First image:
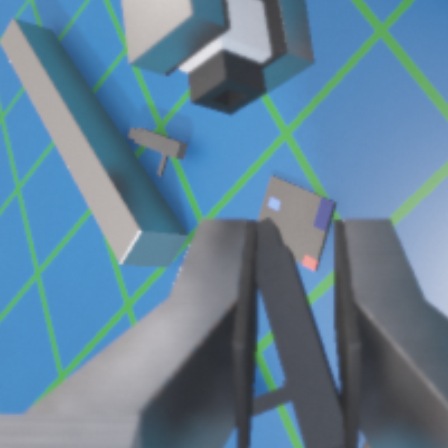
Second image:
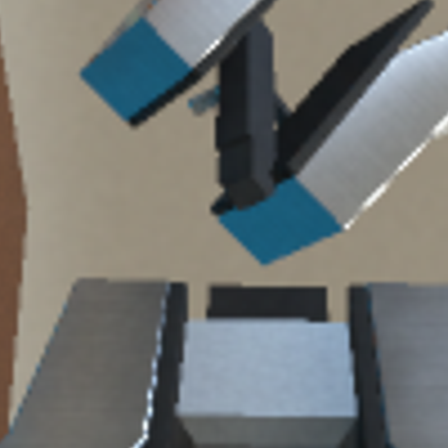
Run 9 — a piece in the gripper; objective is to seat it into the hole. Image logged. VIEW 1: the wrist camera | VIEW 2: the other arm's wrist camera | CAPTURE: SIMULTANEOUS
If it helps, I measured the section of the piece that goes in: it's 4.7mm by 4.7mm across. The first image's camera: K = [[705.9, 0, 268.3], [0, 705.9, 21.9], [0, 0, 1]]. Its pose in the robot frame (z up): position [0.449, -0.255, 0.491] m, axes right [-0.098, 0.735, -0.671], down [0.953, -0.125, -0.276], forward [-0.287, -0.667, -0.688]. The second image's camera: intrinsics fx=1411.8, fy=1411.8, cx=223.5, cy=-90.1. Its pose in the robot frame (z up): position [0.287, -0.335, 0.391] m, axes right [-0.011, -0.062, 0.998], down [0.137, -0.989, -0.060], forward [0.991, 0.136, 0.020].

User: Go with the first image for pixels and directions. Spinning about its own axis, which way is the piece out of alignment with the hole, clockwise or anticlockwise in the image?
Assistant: It's out clockwise.
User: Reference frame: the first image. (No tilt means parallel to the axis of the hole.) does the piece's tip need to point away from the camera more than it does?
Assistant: no
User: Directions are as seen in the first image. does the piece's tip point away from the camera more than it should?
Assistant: yes
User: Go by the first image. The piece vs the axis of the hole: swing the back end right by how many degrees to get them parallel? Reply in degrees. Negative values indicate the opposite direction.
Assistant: -9
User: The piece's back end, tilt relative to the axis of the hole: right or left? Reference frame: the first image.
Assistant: right
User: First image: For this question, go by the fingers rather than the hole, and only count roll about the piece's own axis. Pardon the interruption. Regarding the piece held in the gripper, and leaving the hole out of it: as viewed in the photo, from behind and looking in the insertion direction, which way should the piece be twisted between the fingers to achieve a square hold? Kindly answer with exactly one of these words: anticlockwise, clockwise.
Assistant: clockwise
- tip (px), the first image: (262, 224)
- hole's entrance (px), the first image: (228, 97)
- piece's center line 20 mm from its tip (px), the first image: (296, 335)
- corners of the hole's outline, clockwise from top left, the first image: (210, 100), (227, 89), (246, 95), (230, 106)
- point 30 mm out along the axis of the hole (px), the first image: (247, 247)
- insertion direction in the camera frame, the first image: [-0.14, -0.82, 0.56]
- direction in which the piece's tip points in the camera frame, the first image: [-0.28, -0.71, 0.65]
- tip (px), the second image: (246, 193)
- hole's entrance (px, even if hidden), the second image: (267, 338)
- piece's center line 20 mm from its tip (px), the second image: (246, 94)
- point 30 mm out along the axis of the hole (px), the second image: (268, 196)
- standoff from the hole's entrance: 26.3 mm
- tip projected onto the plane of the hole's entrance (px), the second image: (240, 318)
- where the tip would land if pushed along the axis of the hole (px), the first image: (244, 96)
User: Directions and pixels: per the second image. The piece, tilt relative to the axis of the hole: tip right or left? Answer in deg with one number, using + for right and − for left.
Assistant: 1
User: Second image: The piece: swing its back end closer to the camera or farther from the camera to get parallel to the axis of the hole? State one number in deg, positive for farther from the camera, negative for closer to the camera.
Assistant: 11
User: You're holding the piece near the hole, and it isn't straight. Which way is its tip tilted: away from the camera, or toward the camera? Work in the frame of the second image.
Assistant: away
